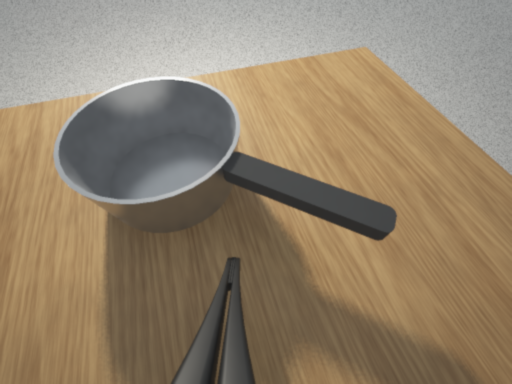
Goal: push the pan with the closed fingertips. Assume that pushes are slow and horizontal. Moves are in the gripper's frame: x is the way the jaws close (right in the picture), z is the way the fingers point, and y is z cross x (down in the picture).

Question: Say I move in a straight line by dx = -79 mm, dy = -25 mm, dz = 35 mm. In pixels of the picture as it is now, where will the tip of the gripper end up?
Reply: [141, 207]

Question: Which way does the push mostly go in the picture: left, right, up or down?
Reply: left

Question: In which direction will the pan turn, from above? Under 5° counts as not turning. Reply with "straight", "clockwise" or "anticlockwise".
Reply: clockwise

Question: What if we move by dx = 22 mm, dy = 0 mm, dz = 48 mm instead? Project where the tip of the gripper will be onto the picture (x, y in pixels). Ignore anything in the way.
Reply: [263, 228]

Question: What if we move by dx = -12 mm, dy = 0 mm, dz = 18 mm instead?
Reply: [221, 246]

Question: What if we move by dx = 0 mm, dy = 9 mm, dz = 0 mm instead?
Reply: [234, 270]

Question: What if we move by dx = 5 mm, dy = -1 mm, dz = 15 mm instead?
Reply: [242, 247]
